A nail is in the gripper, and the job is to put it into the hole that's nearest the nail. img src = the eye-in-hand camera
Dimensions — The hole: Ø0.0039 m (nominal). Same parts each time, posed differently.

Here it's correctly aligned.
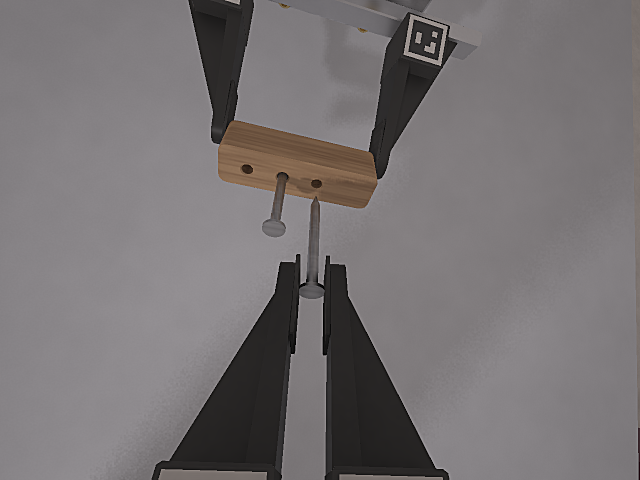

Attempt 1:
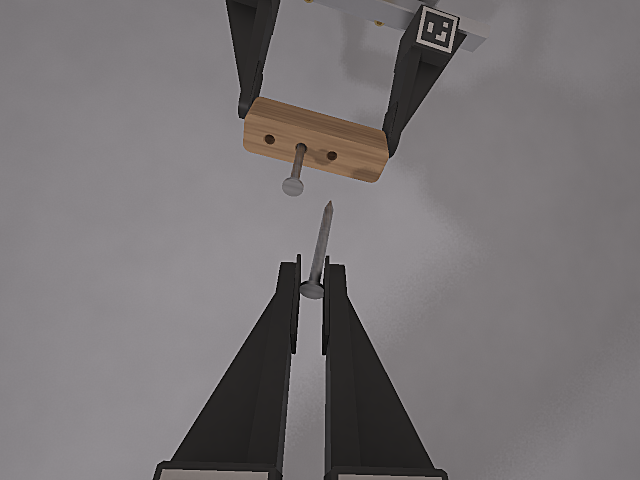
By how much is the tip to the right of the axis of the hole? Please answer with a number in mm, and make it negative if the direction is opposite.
1
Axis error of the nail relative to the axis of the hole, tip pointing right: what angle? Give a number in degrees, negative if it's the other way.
5
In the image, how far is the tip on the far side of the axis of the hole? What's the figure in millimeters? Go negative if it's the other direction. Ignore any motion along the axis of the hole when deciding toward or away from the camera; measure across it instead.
4

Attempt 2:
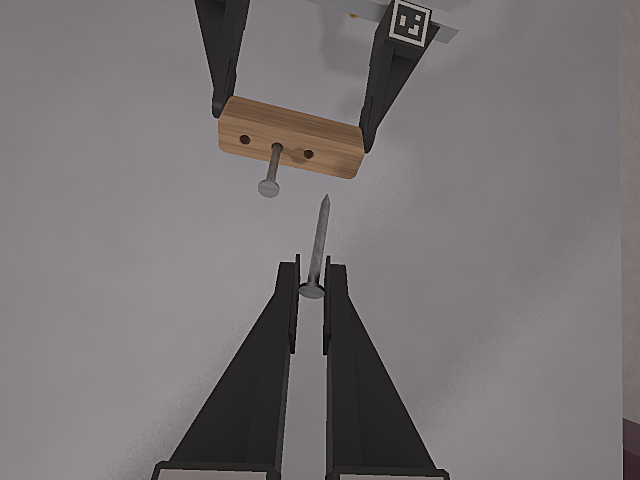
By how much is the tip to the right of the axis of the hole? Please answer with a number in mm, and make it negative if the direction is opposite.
7
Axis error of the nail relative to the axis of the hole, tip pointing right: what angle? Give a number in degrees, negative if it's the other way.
6
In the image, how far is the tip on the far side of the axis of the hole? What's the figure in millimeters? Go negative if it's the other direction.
0

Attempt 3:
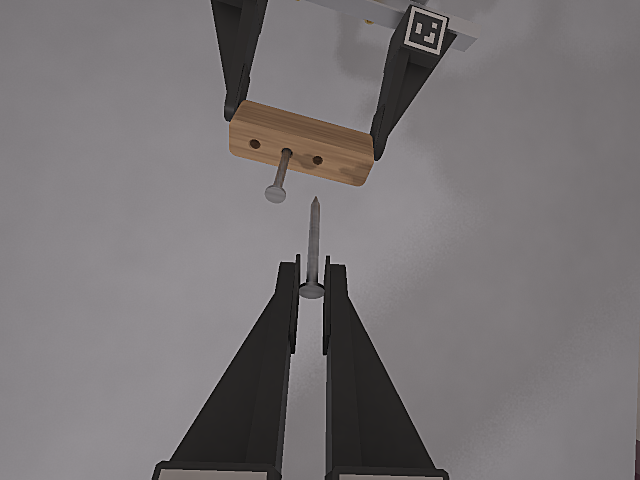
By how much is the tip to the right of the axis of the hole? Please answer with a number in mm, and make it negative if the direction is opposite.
1
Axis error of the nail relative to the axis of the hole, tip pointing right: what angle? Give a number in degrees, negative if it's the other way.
-3
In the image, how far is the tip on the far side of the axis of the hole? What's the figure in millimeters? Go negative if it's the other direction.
0

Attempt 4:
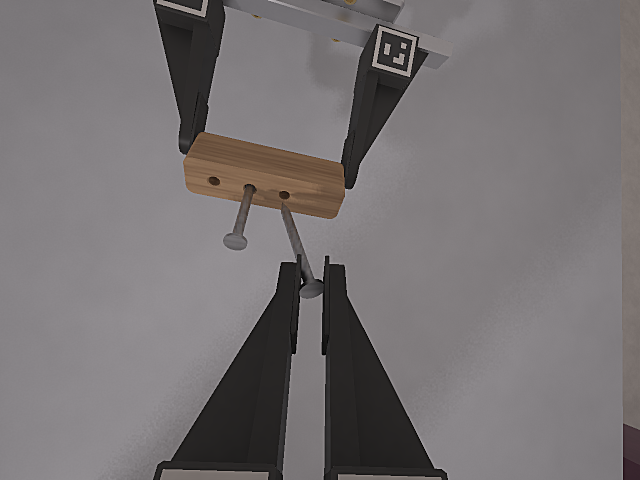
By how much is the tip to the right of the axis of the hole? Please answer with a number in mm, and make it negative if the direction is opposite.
0
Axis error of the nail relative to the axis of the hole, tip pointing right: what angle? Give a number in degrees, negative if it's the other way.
-17
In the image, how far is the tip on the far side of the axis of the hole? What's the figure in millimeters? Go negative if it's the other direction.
-1

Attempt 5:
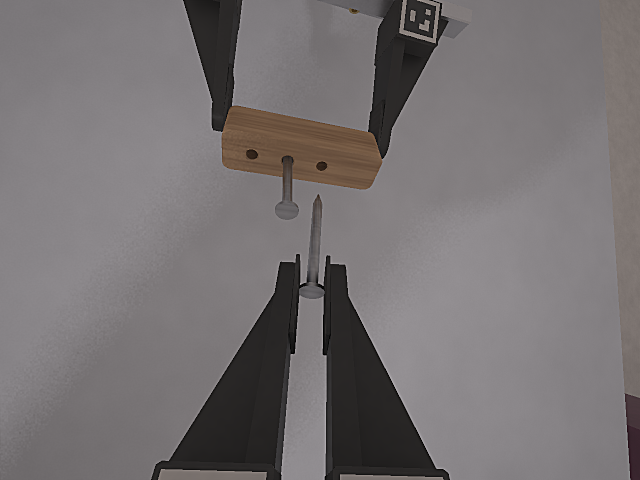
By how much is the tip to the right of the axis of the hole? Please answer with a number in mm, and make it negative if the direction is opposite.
-2
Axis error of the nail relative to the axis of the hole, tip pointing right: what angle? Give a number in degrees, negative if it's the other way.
6
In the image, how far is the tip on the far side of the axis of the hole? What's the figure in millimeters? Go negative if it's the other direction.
3

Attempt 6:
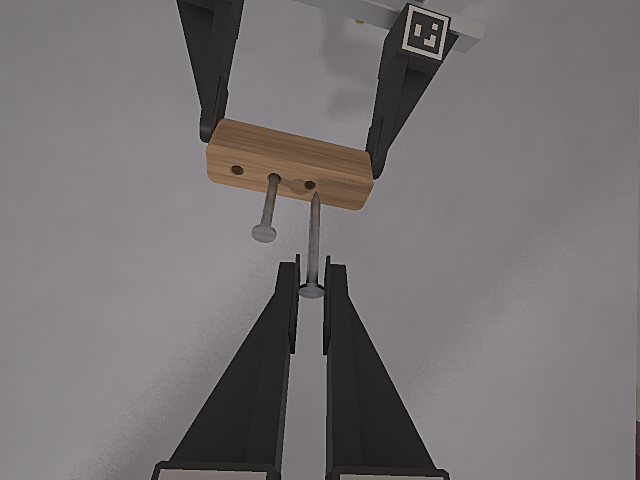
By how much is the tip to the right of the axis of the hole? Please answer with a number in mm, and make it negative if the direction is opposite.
2
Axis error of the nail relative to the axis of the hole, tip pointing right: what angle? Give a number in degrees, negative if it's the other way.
0
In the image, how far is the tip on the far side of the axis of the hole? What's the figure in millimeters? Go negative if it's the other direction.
0

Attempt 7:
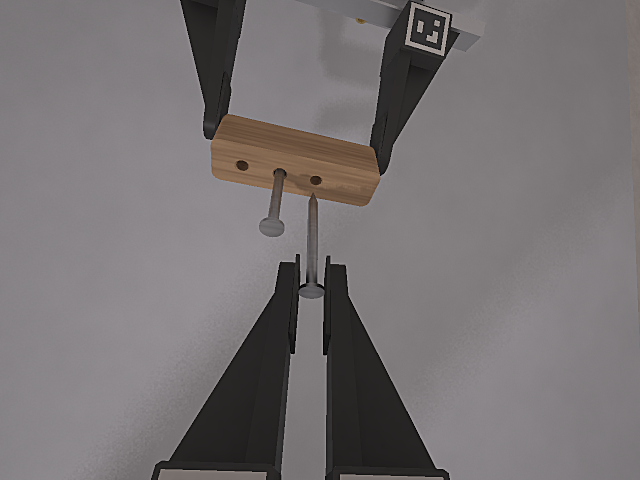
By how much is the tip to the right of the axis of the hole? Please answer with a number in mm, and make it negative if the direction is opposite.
-1
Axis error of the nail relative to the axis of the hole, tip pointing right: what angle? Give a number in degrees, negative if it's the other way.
0
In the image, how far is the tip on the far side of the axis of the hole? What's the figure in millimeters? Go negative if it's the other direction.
3
